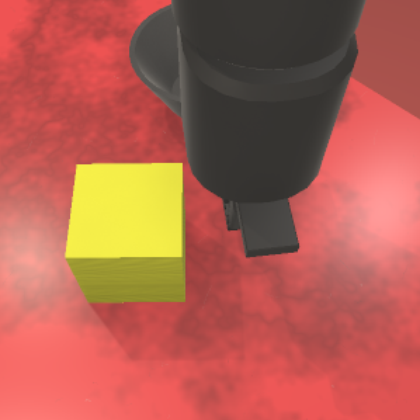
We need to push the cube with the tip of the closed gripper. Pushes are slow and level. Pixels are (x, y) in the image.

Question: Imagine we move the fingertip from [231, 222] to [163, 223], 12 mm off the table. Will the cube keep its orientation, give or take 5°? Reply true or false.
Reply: false

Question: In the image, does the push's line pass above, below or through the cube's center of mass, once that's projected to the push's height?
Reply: Above it

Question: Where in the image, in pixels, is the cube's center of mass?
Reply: [133, 235]

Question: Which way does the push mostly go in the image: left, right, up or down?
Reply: left
